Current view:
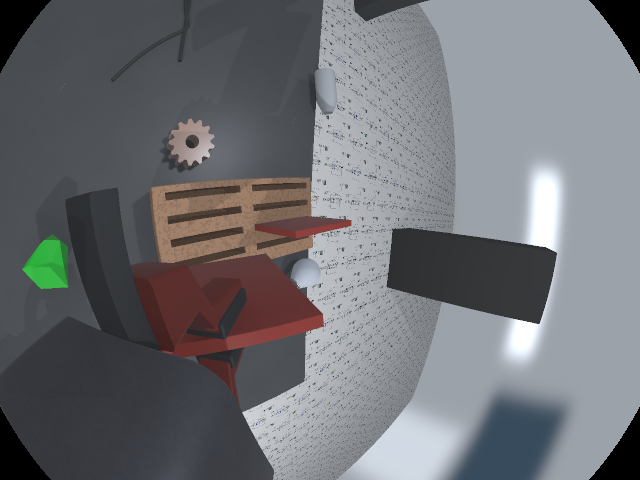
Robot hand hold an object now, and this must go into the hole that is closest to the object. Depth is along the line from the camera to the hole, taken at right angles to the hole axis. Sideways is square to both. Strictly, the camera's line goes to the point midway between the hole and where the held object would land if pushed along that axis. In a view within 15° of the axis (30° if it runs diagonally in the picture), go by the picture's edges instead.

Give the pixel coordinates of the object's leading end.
[223, 263]
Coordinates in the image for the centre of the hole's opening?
[211, 257]
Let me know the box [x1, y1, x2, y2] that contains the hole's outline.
[174, 246, 246, 269]
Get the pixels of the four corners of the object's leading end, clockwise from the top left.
[180, 266], [265, 253], [266, 260], [181, 274]
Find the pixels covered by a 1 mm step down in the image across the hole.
1.2
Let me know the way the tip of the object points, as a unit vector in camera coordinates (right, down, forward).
[-0.42, -0.16, 0.90]
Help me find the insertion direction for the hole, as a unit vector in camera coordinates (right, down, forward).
[-0.71, -0.13, 0.69]
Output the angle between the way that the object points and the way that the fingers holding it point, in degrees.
25.3
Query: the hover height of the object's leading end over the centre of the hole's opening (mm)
29.4
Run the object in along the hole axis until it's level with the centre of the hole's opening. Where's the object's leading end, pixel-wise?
[211, 255]
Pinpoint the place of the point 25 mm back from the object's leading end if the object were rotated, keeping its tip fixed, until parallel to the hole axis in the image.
[237, 272]
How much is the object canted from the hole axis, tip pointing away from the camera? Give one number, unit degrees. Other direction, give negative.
16.4
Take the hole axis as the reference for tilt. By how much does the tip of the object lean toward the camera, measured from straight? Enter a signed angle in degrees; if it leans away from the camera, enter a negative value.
-16.4°
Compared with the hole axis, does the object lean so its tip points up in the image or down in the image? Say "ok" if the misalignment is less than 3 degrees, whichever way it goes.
up
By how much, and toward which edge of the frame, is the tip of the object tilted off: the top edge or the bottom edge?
12.5° toward the top edge
